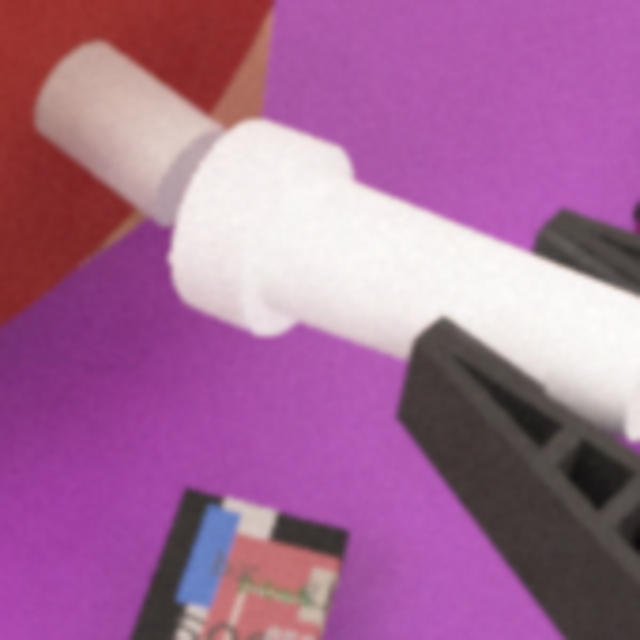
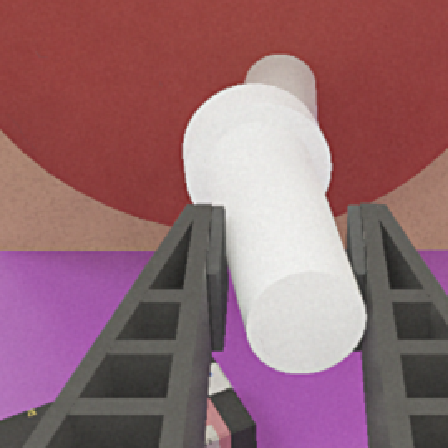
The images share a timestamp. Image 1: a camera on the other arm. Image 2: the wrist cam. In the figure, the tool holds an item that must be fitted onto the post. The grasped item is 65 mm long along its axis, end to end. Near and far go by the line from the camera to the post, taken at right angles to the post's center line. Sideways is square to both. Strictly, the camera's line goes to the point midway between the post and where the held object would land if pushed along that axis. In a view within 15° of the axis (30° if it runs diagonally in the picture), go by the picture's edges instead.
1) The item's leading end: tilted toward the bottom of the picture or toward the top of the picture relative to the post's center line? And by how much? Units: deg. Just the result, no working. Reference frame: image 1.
down, 13.2°

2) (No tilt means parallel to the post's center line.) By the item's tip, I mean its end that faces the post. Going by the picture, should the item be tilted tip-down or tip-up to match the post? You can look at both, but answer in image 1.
tip-up

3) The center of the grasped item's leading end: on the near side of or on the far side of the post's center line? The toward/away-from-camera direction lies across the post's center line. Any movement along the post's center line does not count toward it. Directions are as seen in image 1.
near side

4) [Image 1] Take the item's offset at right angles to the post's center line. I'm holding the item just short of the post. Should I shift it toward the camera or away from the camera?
I should shift it away from the camera.
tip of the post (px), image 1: x=193, y=177
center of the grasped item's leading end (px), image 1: x=229, y=213
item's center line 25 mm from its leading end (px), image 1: x=384, y=274
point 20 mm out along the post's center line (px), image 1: x=295, y=253
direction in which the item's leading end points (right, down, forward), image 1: [-0.82, -0.26, 0.51]
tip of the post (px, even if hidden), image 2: x=279, y=143
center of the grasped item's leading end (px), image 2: x=252, y=149
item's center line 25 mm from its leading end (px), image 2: x=268, y=202
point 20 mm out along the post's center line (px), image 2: x=278, y=197
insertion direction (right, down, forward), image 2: [0.00, -0.63, 0.78]
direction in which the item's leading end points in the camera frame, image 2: [-0.15, -0.46, 0.87]
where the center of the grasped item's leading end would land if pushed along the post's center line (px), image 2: x=253, y=119
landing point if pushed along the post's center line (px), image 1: x=169, y=168
